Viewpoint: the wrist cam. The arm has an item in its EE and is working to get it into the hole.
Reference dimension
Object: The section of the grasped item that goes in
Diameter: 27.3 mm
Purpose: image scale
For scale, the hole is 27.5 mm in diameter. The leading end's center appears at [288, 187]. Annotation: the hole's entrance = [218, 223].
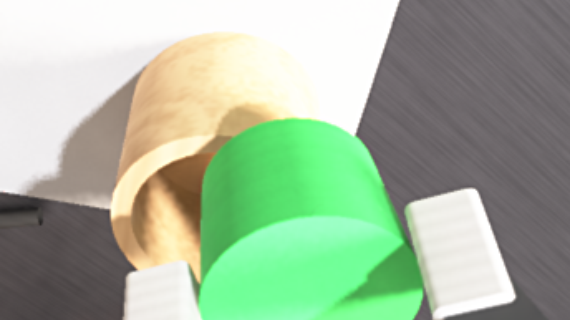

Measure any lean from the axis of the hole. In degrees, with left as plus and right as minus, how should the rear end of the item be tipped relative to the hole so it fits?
+7°
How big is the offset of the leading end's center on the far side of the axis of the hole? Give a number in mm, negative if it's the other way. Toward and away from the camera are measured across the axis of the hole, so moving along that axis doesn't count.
-9.8
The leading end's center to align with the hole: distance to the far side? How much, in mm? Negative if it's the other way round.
9.8
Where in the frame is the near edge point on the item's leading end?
[292, 117]
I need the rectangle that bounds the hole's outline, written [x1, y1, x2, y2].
[130, 152, 306, 285]
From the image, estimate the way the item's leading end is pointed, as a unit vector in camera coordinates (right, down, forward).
[-0.04, -0.63, 0.77]
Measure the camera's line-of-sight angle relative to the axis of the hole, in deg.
41°
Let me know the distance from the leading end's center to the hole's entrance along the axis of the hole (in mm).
2.9 mm
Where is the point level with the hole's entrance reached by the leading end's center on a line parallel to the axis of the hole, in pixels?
[287, 175]
